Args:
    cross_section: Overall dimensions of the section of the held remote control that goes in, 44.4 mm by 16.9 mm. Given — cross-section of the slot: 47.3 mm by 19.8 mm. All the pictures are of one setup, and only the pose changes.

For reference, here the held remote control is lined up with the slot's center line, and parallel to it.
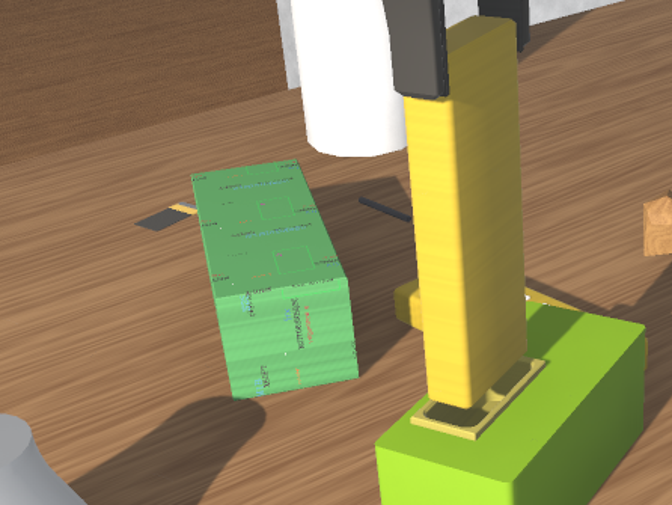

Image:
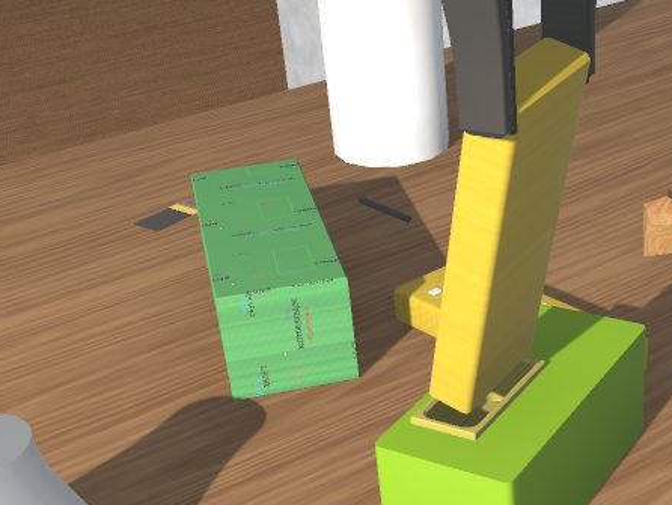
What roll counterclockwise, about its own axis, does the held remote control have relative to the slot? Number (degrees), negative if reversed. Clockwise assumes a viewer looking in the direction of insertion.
-3
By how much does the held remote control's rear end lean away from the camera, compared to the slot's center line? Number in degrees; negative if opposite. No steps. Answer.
-12
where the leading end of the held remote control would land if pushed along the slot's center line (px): (481, 381)
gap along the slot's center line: 4 mm

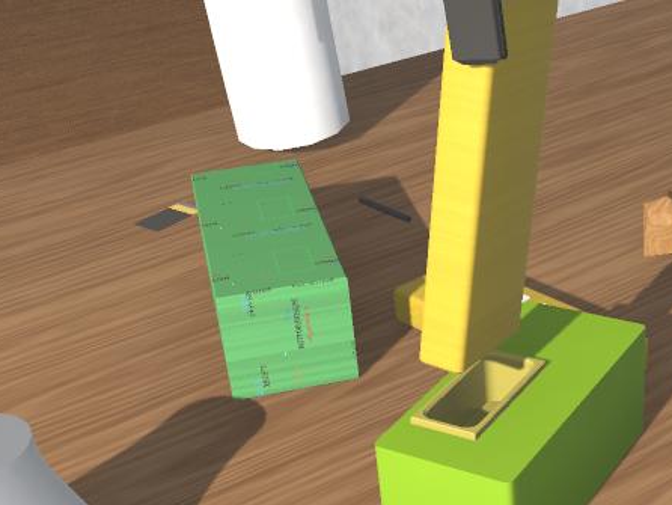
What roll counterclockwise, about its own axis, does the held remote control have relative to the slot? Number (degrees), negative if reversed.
0
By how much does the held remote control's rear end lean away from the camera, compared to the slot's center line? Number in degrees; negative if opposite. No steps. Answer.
3
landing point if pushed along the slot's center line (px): (472, 384)
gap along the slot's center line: 15 mm

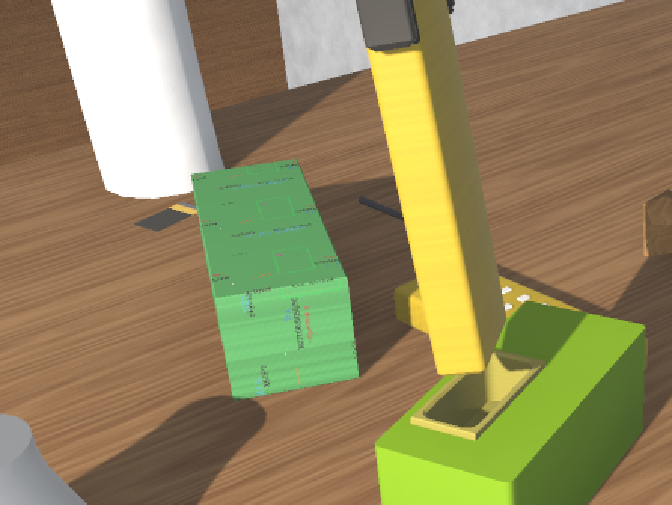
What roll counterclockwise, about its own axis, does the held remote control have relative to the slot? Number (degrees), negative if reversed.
19
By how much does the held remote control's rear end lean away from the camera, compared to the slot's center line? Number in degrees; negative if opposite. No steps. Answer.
6
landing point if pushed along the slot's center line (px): (476, 387)
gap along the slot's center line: 16 mm

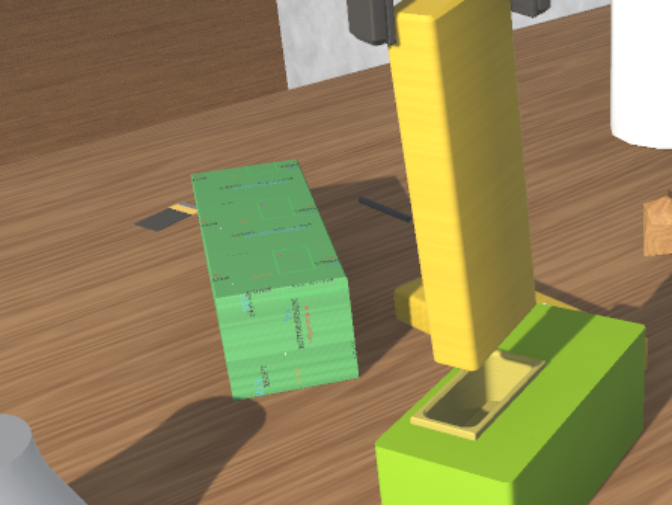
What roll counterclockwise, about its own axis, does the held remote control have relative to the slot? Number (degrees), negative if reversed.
-1
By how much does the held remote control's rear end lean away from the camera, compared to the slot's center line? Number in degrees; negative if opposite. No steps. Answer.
-5
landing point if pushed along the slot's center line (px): (490, 390)
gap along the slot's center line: 23 mm

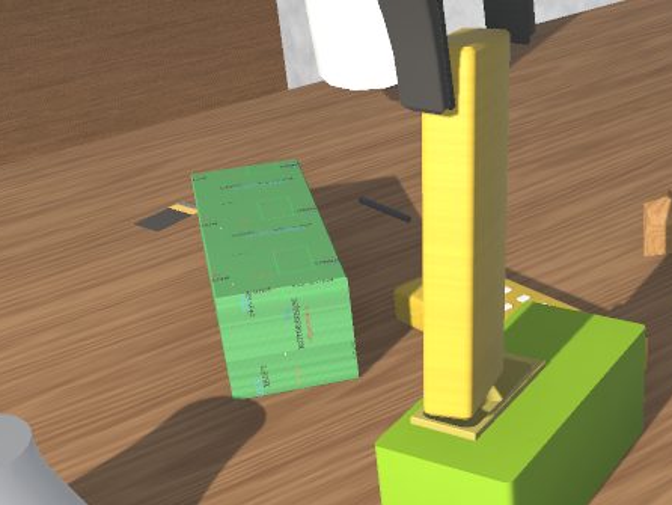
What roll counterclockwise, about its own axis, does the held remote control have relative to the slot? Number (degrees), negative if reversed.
14
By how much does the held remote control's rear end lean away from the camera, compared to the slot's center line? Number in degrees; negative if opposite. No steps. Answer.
8
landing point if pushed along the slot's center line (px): (465, 400)
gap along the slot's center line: 3 mm

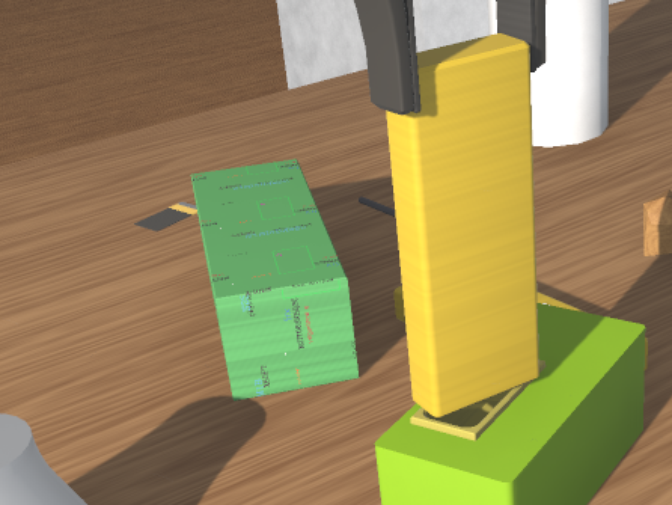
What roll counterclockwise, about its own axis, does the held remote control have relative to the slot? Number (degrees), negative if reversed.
-27
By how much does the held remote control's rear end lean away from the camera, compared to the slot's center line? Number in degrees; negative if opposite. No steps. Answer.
0
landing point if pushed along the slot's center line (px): (476, 391)
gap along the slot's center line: 1 mm

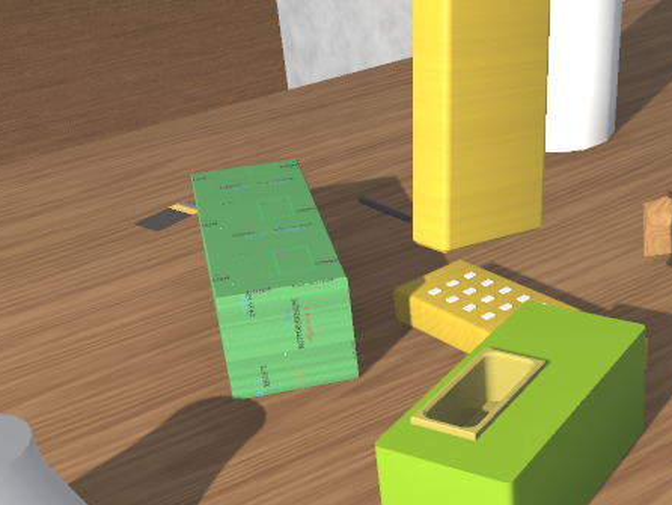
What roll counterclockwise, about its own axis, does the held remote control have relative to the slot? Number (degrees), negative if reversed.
-18
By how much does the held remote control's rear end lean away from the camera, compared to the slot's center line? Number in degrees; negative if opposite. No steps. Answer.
8
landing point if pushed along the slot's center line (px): (487, 389)
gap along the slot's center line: 59 mm
